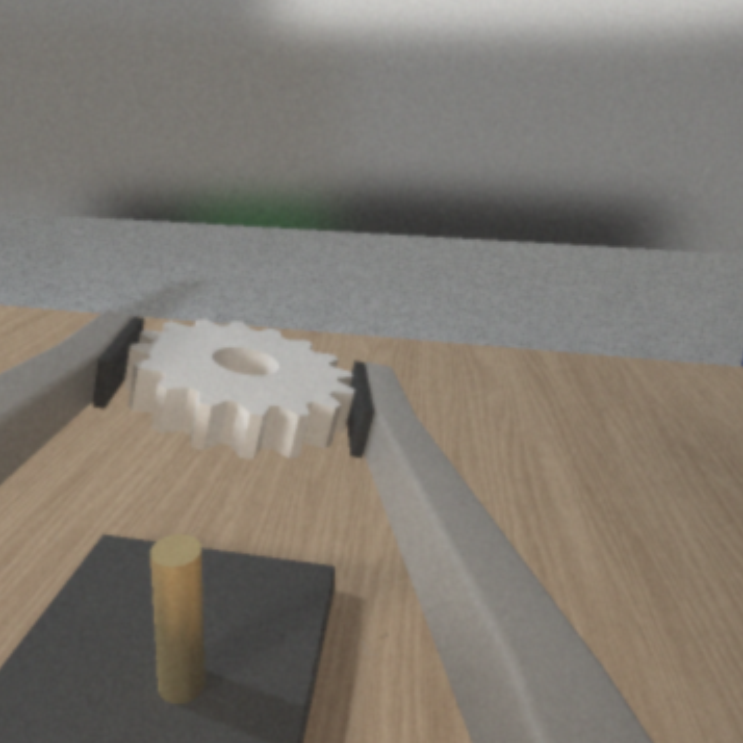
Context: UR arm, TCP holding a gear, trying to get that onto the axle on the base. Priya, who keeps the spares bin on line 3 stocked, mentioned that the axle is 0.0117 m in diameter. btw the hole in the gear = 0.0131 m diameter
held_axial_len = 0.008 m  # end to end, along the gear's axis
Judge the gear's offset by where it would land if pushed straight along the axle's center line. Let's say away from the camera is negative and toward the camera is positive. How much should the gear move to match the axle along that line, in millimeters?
-14.5 mm

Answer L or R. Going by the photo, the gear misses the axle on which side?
R

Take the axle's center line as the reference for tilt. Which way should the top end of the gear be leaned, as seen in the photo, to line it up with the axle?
Left
